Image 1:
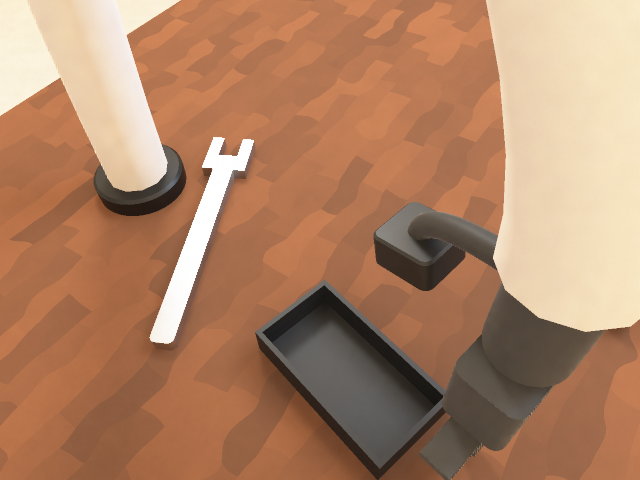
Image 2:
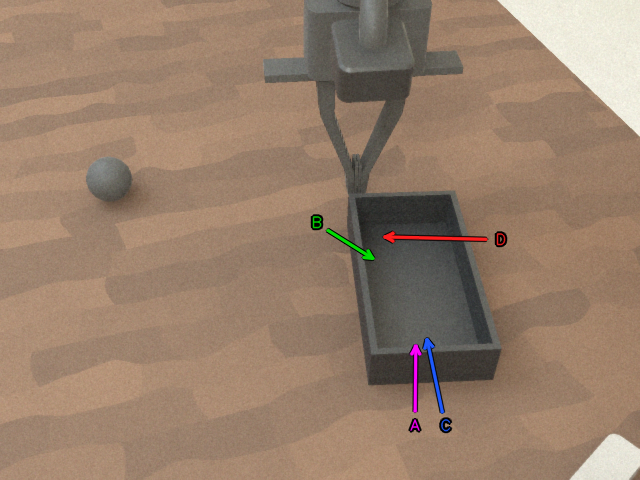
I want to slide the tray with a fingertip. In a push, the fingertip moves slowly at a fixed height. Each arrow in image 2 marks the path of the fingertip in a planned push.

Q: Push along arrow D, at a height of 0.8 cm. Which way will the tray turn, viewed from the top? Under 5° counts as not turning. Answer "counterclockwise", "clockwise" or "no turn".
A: counterclockwise
